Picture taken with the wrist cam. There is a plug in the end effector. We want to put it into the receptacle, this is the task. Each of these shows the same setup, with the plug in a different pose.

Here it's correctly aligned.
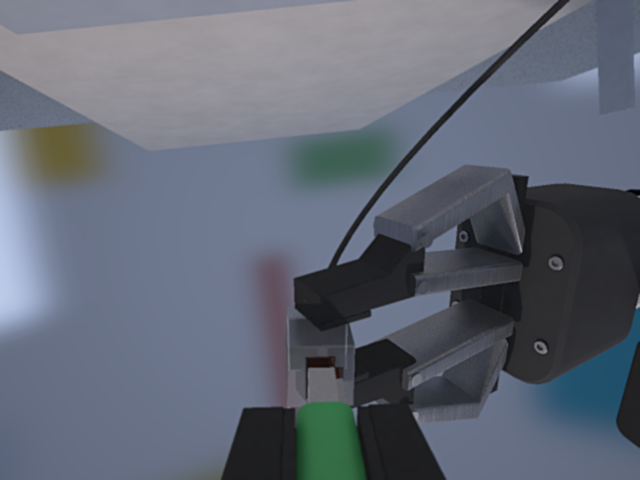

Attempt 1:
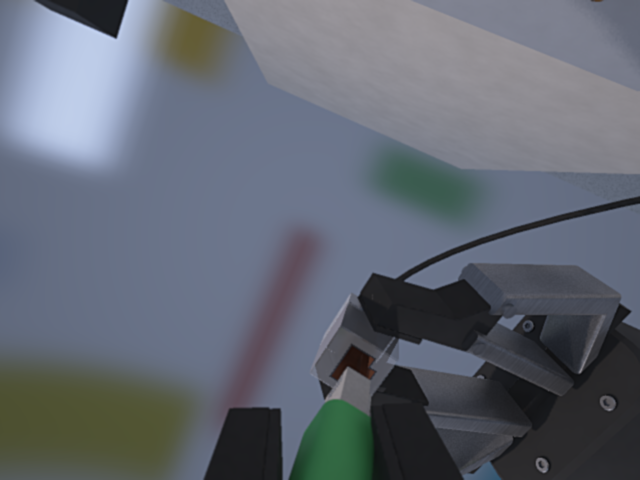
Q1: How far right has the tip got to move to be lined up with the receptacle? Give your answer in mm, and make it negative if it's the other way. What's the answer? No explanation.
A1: -0.1
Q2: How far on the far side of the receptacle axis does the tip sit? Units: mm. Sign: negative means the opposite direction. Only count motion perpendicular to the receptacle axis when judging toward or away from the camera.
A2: -0.1
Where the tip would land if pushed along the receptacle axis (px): (352,367)
